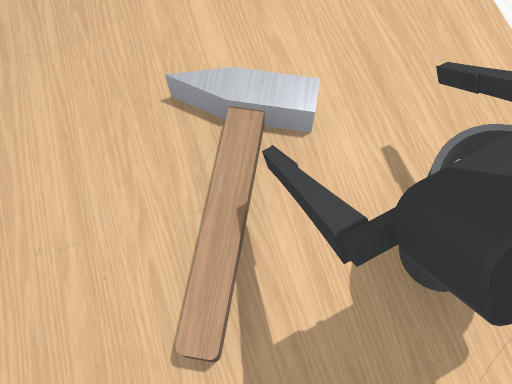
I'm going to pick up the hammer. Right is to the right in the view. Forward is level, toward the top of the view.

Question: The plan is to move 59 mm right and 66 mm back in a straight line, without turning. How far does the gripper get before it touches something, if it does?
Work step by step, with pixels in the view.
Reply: Path of the gripper's tip: (358, 112) to (494, 230)
Height above the table: 69 mm to 69 mm
Nothing is in the way.
Answer: All the way
